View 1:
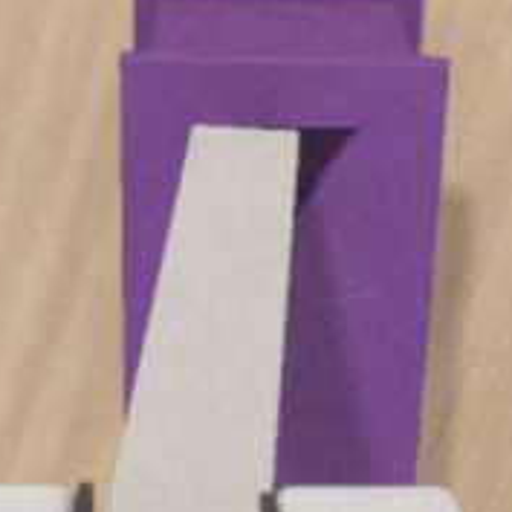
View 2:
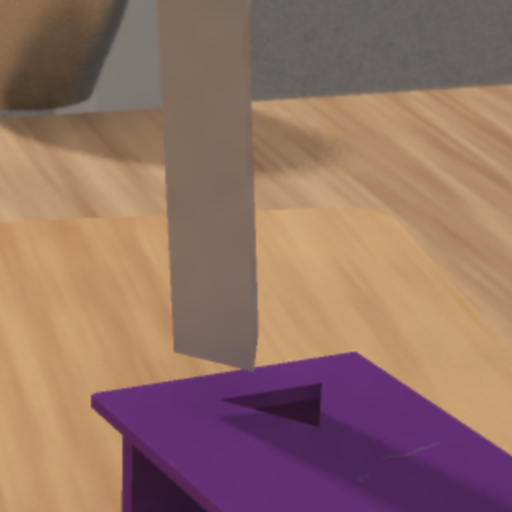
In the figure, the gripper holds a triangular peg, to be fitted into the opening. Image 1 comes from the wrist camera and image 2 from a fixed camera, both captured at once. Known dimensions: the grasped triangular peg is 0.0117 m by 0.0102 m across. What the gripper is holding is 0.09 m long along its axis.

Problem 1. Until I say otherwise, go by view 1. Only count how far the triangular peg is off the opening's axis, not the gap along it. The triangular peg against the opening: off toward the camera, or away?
toward the camera
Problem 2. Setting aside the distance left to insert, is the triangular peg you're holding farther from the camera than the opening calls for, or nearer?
Nearer
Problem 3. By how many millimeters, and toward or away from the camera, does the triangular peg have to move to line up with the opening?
4.2 mm away from the camera.
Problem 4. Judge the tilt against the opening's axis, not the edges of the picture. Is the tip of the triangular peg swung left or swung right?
It's swung right.
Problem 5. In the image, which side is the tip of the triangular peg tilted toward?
Right
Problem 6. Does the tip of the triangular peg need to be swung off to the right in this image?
No.
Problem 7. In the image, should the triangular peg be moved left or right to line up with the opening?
Right
